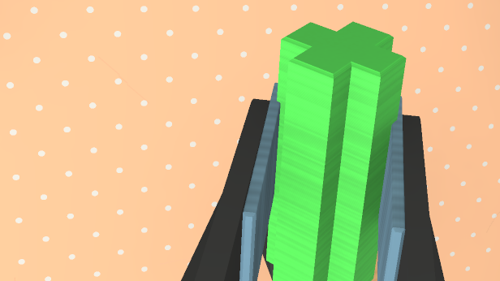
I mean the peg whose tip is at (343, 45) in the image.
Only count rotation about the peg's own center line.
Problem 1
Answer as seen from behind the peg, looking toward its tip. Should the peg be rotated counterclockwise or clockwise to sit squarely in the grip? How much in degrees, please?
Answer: Clockwise, 29°
